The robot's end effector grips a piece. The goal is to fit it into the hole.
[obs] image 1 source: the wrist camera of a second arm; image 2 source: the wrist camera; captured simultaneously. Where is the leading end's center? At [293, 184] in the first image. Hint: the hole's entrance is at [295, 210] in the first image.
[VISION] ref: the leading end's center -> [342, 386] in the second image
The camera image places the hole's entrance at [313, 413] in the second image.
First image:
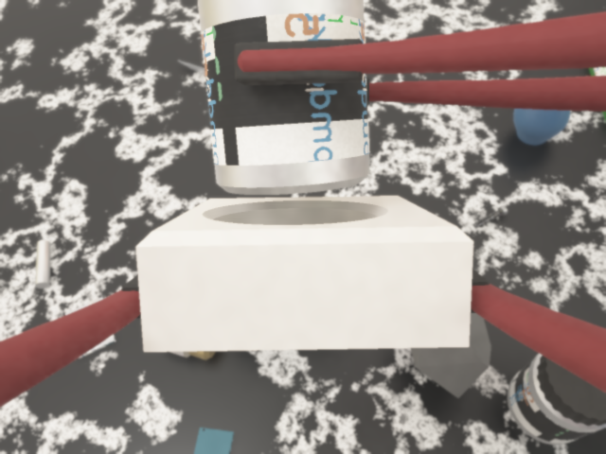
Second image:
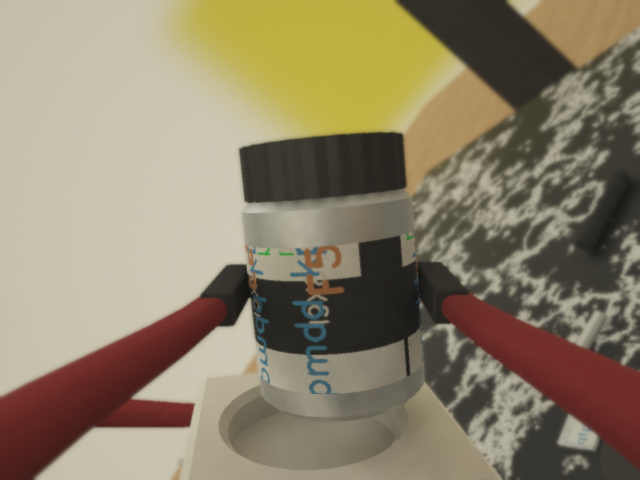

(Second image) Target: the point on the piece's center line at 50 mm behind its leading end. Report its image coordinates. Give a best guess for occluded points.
[324, 179]
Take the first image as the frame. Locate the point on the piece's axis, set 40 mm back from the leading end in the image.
[282, 19]
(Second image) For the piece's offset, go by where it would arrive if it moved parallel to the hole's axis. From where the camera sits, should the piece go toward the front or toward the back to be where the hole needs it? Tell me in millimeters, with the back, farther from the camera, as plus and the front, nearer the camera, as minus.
-1.4 mm
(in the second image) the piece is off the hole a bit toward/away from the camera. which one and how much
away, 1.4 mm
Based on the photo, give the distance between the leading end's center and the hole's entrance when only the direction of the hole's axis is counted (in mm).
5.9 mm
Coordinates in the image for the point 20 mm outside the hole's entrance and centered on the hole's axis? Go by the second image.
[309, 334]
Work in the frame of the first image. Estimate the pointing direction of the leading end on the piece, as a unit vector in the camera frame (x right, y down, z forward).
[0.07, 0.98, 0.21]
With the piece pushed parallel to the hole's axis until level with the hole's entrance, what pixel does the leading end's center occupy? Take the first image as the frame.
[294, 206]
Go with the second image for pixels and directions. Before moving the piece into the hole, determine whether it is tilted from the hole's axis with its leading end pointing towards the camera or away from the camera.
Towards
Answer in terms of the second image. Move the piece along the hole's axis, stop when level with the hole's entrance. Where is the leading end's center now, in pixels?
[343, 409]
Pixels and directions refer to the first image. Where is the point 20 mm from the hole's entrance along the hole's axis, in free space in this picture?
[294, 127]
